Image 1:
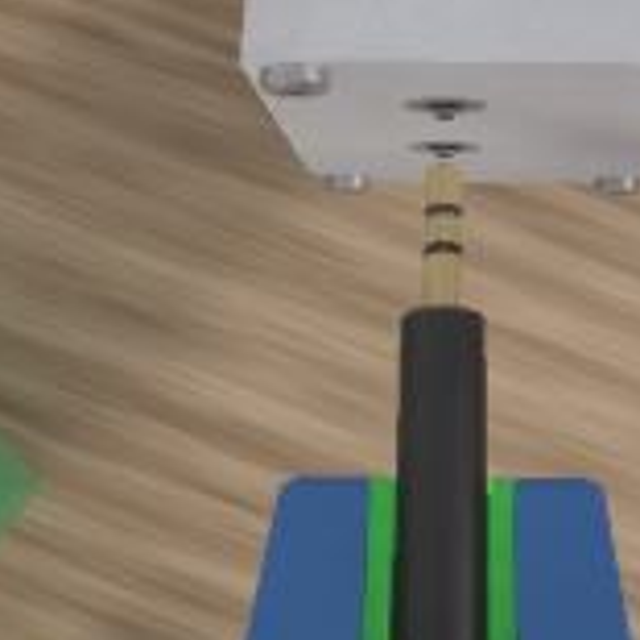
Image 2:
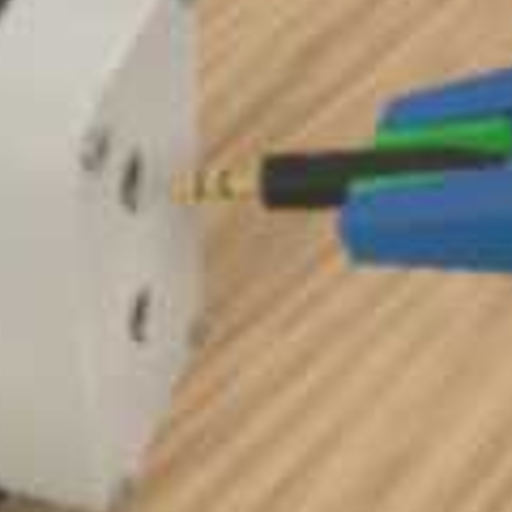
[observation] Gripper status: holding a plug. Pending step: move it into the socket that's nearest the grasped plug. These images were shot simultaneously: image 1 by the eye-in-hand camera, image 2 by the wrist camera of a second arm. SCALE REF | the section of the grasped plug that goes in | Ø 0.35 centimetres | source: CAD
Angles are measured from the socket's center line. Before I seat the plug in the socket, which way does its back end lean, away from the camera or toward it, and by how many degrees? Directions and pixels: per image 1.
Toward the camera, by 17 degrees.
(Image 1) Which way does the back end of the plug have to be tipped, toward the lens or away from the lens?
Away from the lens
